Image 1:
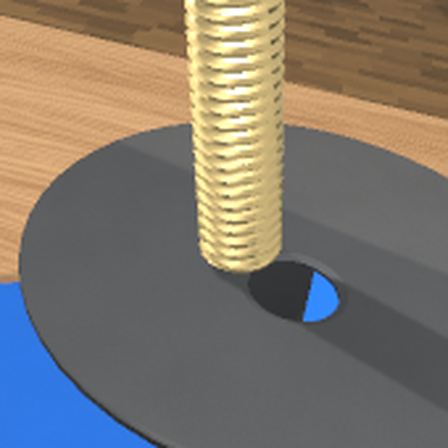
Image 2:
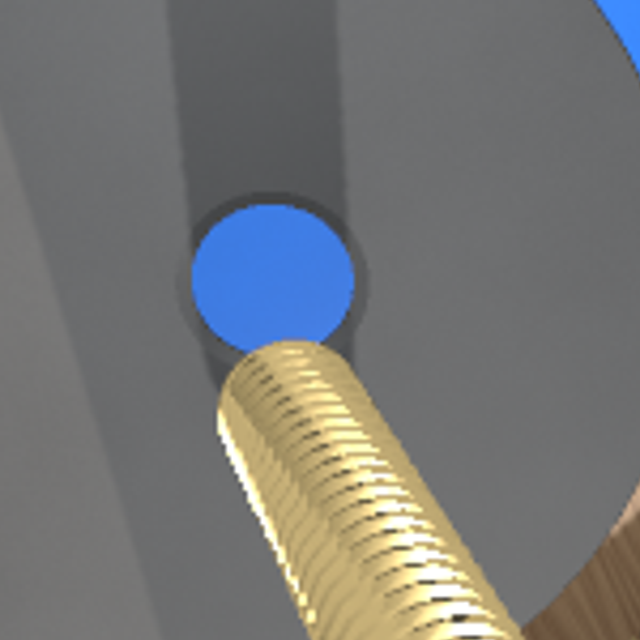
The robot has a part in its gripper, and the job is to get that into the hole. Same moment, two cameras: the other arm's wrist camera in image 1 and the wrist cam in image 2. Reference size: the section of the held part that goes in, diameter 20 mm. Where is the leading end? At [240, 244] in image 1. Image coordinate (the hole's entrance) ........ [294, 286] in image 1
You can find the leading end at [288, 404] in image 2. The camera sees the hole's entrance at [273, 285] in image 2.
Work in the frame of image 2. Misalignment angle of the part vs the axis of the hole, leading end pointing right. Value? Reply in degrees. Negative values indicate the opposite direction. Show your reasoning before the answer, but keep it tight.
Leading end at [288, 404]
50 mm back along its center line: [389, 595]
If it were straight, that would be at [297, 581]
The difference has a component of 92.9 px right
At about 9.33 px/mm, that's 92.9 / 9.33 = 10.0 mm
Its back end leans asin(10.0 / 50) = 12° that way, so its leading end points left
Final answer: -12

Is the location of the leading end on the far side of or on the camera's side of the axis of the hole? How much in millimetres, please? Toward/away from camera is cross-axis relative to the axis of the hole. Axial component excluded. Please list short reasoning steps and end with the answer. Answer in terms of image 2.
Image 2: leading end at [288, 404], hole at [273, 285]
Image 1: leading end at [240, 244], hole at [294, 286]
Let g be the gap along the axis, d the offset away from image 2's camera, and s the offset to the right in image 2
s ≈ 1.3 mm
In image 2 it looks 15.7 mm out along the axis: 0.31 g + 0.95 d - 0.01 s = 15.7
In image 1 it looks 6.4 mm out along the axis: 0.78 g + 0.27 d - 0.56 s = 6.4
Solving: g = 3.8 mm, d = 15.3 mm
Final answer: far side, 15.3 mm

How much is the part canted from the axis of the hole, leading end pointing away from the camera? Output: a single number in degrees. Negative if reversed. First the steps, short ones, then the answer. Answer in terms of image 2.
Leading end at [288, 404]
50 mm back along its center line: [389, 595]
If it were straight, that would be at [297, 581]
The difference has a component of 22.8 px away from the camera
At about 8.16 px/mm, that's 22.8 / 8.16 = 2.8 mm
Its back end leans asin(2.8 / 50) = 3° that way, so its leading end points towards the camera
Final answer: -3
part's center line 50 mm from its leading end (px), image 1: [236, 67]
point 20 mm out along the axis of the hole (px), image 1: [309, 216]
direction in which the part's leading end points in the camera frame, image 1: [0.04, 0.82, 0.56]
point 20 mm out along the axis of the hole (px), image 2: [275, 337]
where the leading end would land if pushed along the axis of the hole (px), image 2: [287, 393]
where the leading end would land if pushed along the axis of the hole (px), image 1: [238, 257]

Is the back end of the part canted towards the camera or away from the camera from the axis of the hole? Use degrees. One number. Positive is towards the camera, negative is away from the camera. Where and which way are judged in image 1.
9

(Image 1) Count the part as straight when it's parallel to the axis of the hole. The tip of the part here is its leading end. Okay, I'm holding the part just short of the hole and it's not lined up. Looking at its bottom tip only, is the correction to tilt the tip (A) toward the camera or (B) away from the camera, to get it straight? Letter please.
A
